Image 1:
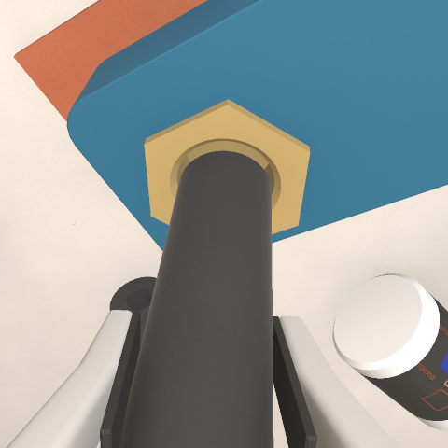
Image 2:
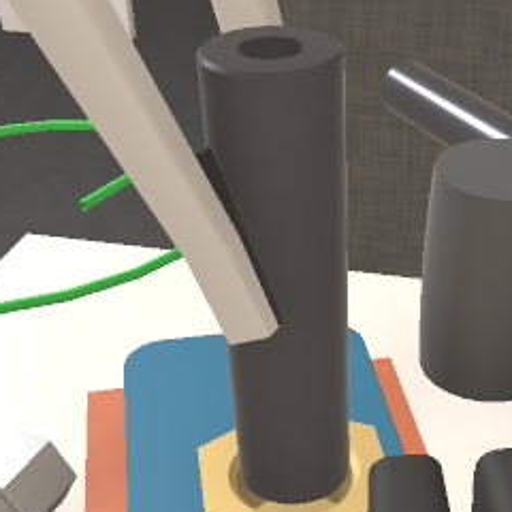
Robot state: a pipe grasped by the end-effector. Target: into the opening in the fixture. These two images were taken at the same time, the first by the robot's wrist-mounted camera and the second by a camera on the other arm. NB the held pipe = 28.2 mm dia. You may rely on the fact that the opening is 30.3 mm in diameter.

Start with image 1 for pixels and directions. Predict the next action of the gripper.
It's lined up and straight, so slide it straight in.
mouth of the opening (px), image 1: (224, 186)
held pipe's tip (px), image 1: (224, 190)
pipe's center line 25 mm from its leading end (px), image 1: (218, 246)
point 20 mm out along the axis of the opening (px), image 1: (219, 230)
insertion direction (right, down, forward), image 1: [0.10, -0.65, 0.75]
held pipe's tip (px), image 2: (295, 466)
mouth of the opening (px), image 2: (294, 471)
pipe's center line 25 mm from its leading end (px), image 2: (290, 389)
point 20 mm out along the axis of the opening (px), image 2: (291, 411)
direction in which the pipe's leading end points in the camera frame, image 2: [0.00, 0.78, 0.62]
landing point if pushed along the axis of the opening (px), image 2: (295, 470)
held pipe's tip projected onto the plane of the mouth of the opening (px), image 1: (225, 187)
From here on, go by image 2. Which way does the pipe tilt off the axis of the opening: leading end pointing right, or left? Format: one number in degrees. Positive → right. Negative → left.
0
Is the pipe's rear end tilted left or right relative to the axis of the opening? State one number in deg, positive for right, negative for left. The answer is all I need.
0
